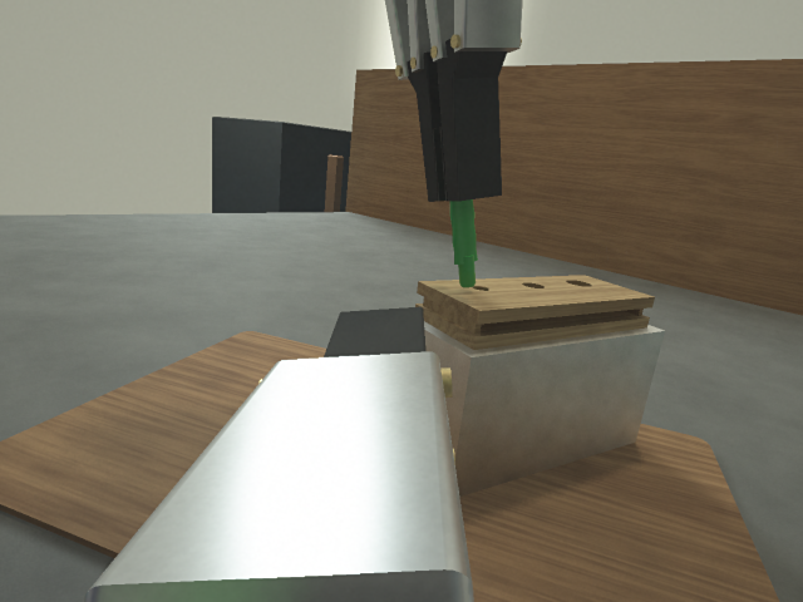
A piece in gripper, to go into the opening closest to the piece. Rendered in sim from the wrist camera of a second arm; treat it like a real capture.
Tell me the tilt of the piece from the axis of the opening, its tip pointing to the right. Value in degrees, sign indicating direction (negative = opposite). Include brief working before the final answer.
Tip at [467, 286]
30 mm back along its center line: [462, 220]
If it were straight, that would be at [477, 221]
The difference has a component of 14.5 px to the left
At about 2.25 px/mm, that's 14.5 / 2.25 = 6.4 mm
Its rear end leans asin(6.4 / 30) = 12° that way, so its tip points to the right
So: 12
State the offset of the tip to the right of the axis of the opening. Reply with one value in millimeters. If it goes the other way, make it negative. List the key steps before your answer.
Tip at [467, 286], opening at [481, 288]
Gap along the axis ≈ 2.3 mm
Pushed straight in, it lands at [467, 291]
Its miss has a component of 13.4 px to the left
Scale that way ≈ 2.14 px/mm
Offset = 13.4 / 2.14 = 6.3 mm
So: -6.3
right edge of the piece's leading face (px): [474, 285]
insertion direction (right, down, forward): [-0.11, 0.95, 0.28]
